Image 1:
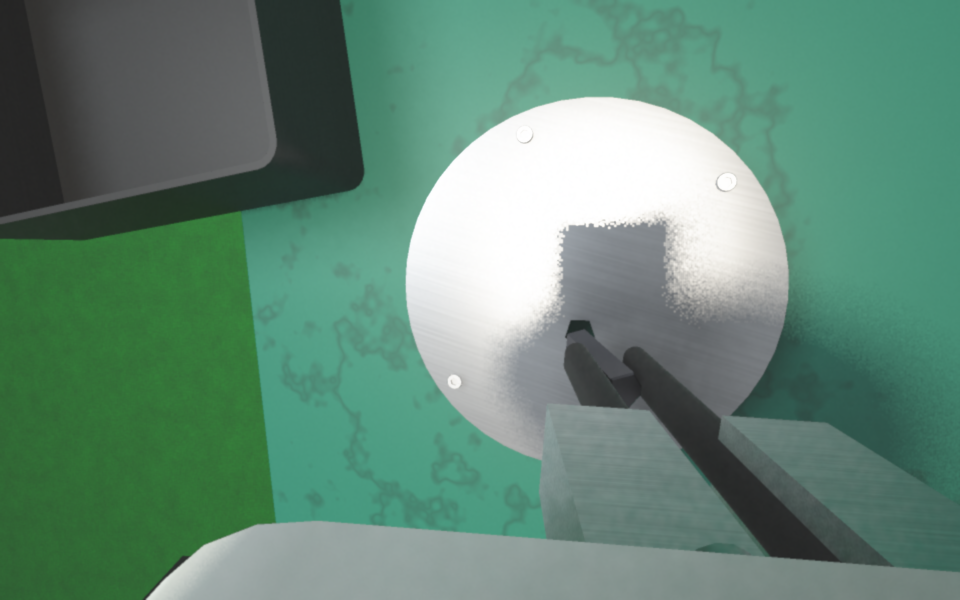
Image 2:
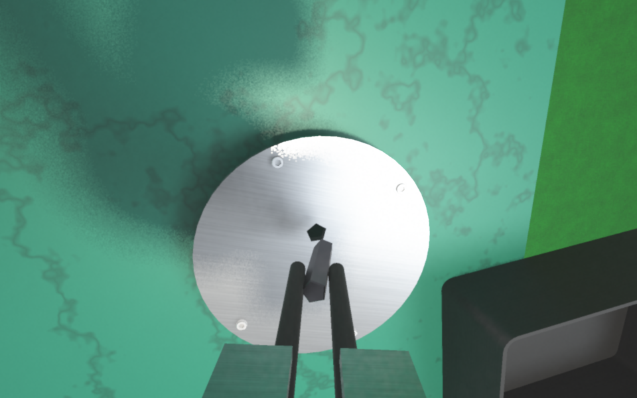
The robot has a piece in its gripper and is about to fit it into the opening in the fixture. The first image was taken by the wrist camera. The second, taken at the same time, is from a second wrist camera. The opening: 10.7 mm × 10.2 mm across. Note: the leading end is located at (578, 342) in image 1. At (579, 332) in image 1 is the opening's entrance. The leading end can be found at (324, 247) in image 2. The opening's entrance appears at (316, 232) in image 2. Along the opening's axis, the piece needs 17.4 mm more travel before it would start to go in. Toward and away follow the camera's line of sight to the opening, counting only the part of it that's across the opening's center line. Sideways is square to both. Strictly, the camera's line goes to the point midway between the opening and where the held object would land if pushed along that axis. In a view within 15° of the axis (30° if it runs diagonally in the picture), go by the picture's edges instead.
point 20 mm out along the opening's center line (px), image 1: (577, 343)
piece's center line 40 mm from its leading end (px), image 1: (625, 390)
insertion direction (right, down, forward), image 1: [0.25, -0.11, 0.96]
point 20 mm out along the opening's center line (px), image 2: (325, 250)
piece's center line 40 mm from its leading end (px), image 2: (314, 291)
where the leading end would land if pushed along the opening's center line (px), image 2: (316, 232)
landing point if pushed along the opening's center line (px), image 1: (579, 333)

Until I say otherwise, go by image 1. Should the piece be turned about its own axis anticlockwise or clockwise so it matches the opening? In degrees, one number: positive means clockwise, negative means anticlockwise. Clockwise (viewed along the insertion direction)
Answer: 12

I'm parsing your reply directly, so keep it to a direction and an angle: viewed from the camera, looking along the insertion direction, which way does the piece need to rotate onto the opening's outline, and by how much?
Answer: clockwise 12°

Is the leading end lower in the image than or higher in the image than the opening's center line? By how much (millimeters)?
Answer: 0 mm

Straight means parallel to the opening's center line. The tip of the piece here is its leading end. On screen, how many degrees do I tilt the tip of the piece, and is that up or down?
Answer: 5°, down

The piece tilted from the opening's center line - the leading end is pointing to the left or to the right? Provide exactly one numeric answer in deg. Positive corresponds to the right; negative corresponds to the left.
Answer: -18

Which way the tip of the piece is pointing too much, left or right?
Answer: It points too much to the left.

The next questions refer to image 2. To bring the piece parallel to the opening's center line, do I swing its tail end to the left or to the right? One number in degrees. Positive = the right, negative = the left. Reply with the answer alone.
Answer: 15
